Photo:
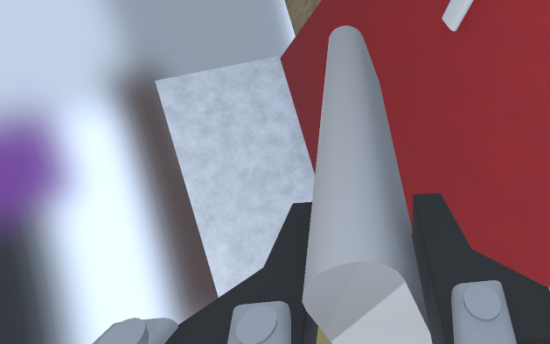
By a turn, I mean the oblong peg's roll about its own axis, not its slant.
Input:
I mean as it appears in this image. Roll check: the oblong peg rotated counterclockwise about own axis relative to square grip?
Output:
Yes

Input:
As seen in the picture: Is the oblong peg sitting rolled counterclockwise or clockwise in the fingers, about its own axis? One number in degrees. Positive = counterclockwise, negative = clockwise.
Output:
17

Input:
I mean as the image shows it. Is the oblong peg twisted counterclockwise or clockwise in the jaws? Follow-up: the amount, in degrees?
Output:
17° counterclockwise
